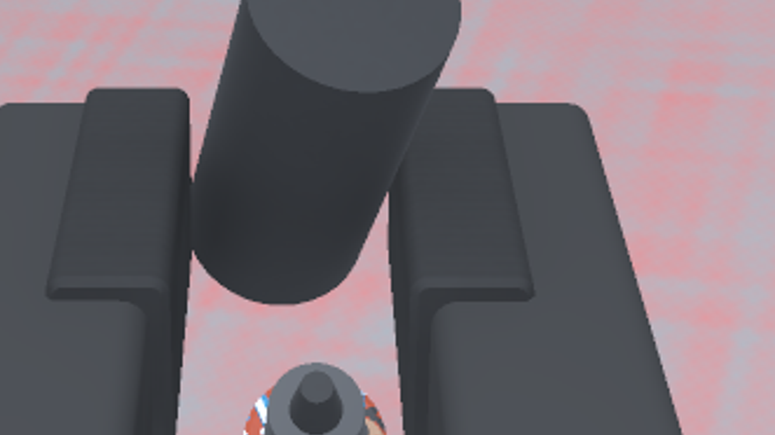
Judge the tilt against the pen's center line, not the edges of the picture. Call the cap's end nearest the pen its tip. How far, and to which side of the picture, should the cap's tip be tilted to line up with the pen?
10° to the right

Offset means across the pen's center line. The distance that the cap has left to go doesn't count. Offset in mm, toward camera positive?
-4.7 mm

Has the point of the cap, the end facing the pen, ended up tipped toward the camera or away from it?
Toward the camera

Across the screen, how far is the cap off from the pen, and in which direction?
3.6 mm to the left

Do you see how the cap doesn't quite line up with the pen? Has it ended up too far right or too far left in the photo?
It's ended up too far left.

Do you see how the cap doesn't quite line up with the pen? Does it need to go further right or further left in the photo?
It needs to go further right.
